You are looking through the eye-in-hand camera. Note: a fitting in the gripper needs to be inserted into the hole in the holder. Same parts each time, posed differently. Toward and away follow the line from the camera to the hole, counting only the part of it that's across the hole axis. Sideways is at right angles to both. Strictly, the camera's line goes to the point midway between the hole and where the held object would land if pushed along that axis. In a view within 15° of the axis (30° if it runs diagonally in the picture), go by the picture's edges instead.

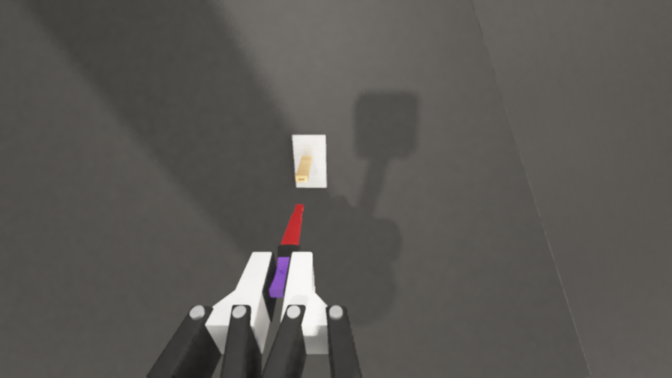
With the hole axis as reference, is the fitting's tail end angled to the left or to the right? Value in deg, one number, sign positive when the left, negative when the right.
0

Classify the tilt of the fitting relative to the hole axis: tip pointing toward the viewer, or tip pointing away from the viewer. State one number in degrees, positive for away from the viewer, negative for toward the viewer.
1
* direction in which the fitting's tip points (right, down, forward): [0.00, -0.47, 0.88]

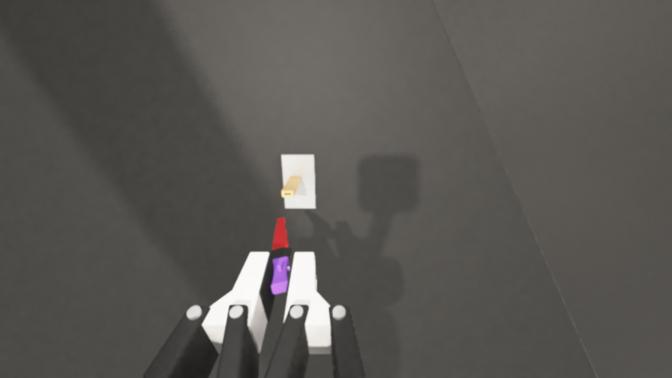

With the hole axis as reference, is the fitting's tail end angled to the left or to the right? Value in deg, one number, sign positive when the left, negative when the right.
-10

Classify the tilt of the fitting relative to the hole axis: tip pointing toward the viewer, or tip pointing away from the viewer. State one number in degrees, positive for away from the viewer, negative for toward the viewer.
6
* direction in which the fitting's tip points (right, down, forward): [-0.20, -0.31, 0.93]

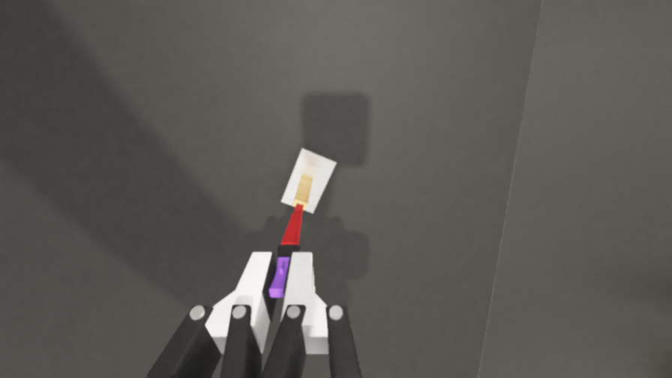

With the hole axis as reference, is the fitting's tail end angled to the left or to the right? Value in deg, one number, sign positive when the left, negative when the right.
0

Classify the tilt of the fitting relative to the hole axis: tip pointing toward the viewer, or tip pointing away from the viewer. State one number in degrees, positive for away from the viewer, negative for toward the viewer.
0
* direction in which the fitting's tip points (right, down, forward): [0.00, -0.47, 0.88]

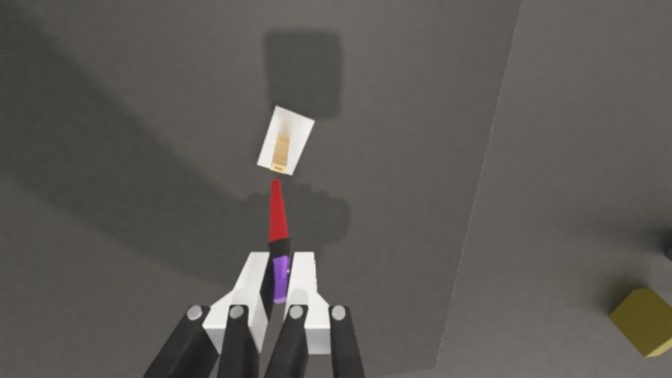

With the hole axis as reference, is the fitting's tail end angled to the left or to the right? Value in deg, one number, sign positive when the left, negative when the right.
-9

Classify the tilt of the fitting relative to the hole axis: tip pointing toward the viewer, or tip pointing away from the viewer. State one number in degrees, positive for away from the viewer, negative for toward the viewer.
-10
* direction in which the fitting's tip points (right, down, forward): [-0.20, -0.75, 0.64]

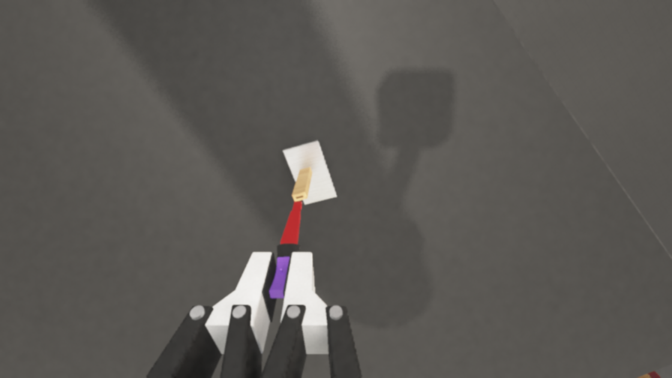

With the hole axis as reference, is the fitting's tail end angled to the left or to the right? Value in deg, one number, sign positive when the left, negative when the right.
-1

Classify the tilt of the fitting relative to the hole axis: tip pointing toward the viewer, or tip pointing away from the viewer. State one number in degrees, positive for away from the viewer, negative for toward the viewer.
-2
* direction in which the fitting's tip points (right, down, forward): [-0.01, -0.51, 0.86]

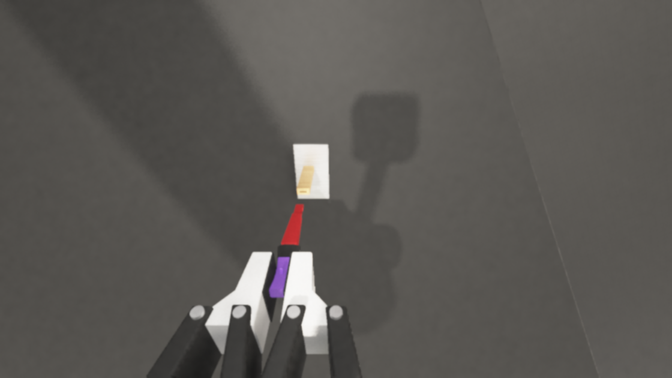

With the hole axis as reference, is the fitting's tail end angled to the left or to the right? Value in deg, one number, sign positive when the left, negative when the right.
0

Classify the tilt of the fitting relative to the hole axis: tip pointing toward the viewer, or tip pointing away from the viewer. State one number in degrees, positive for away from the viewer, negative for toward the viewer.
0
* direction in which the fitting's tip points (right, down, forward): [0.00, -0.47, 0.88]

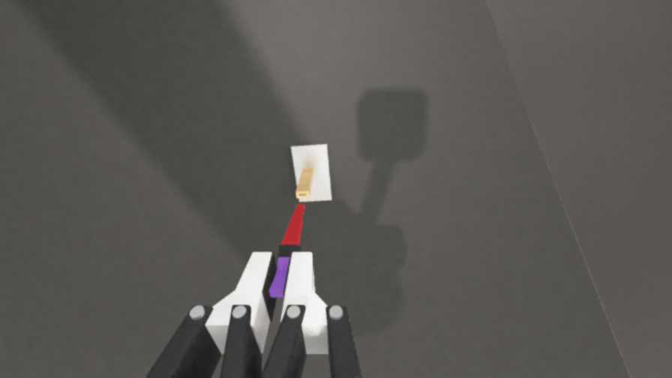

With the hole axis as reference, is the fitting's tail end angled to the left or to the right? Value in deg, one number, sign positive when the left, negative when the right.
1

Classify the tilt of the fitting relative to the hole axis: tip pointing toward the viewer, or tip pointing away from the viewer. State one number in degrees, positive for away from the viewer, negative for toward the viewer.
0
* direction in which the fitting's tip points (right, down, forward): [0.01, -0.47, 0.88]

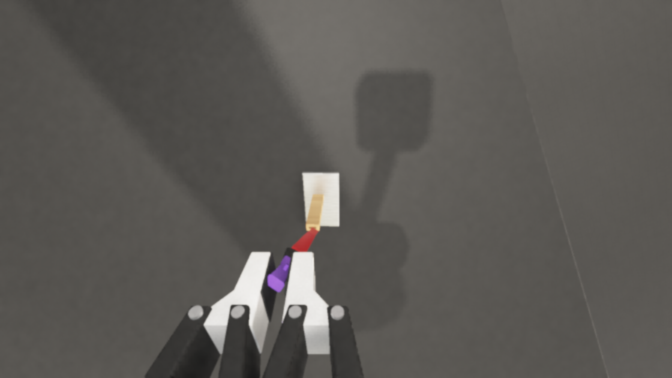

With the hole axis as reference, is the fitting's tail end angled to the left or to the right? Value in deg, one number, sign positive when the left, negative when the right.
10

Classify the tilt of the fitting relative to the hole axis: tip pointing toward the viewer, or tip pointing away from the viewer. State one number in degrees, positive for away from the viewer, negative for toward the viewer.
17
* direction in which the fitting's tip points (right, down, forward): [0.15, -0.17, 0.97]
